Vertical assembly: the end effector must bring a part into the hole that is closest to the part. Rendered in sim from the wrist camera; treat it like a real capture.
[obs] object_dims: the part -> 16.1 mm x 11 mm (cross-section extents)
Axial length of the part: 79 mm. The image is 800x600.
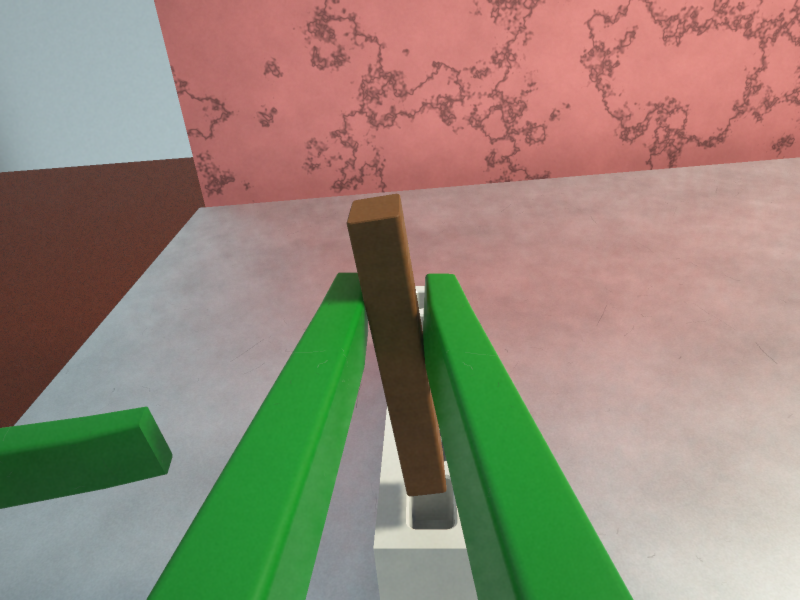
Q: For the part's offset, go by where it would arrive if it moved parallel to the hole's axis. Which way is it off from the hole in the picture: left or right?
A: Left
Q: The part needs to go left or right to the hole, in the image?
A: Right
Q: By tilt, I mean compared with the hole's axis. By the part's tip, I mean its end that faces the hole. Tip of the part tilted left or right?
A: Right
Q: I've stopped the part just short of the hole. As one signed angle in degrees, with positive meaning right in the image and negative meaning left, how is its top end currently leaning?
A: -6°
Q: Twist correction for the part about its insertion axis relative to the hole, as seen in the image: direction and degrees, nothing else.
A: clockwise 2°
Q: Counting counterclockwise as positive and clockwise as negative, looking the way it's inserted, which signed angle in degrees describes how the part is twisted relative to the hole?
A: 2°
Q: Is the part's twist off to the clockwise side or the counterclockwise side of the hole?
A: counterclockwise
